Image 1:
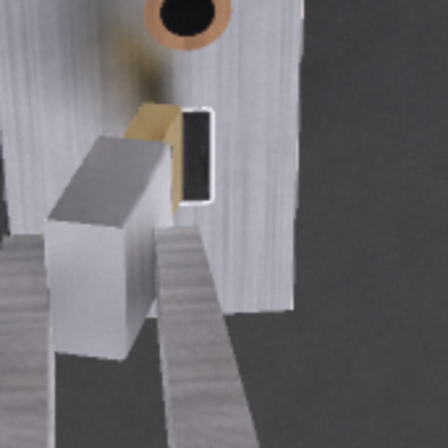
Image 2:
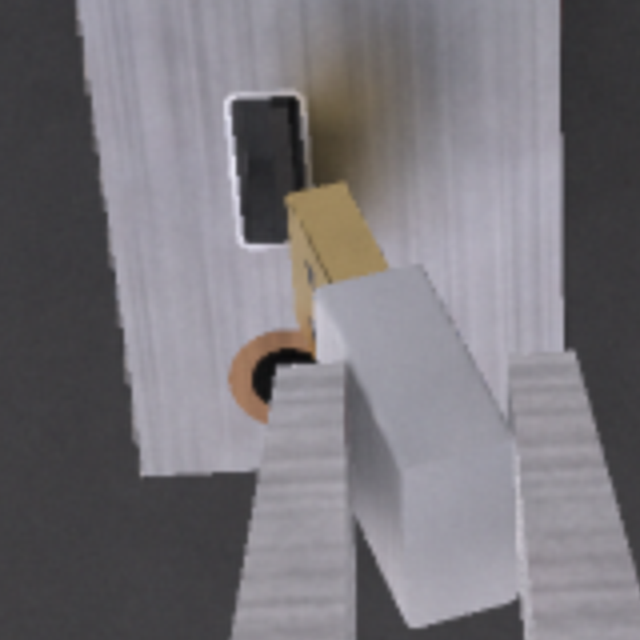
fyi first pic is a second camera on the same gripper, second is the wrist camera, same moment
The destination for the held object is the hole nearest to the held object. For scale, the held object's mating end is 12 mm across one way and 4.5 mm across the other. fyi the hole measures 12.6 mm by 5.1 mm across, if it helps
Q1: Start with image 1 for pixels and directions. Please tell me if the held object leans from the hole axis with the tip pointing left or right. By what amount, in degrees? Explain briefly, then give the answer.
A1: Tip at (162, 151)
30 mm back along its center line: (89, 285)
If it were straight, that would be at (181, 317)
The difference has a component of 86.7 px left
At about 10.23 px/mm, that's 86.7 / 10.23 = 8.5 mm
Its rear end leans asin(8.5 / 30) = 16° that way, so its tip points right
So: right, 16 degrees

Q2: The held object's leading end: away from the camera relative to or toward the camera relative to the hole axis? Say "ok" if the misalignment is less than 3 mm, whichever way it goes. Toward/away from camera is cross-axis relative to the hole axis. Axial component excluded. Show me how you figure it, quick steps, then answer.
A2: Image 1: tip at (162, 151), hole at (189, 157)
Image 2: tip at (319, 250), hole at (271, 171)
Let g be the gap along the axis, d the offset away from image 1's camera, and s the offset to the right in image 1
s ≈ -2.9 mm
In image 1 it looks -1.0 mm out along the axis: 0.55 g + 0.83 d + 0.01 s = -1.0
In image 2 it looks 5.6 mm out along the axis: 0.52 g - 0.84 d + 0.17 s = 5.6
Solving: g = 4.7 mm, d = -4.3 mm
So: toward

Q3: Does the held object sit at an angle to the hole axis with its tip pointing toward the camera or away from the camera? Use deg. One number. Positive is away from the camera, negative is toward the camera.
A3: +8
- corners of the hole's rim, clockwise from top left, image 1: (166, 112), (211, 110), (211, 200), (168, 202)
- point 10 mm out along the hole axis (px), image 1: (195, 206)
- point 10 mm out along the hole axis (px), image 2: (268, 244)
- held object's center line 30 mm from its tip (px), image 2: (455, 524)
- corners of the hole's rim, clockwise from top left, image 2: (229, 98), (299, 95), (311, 241), (243, 244)
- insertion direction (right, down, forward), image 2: [-0.05, -0.59, 0.80]
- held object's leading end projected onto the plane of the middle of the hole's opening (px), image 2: (319, 215)
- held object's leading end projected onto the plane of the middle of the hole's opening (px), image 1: (160, 129)
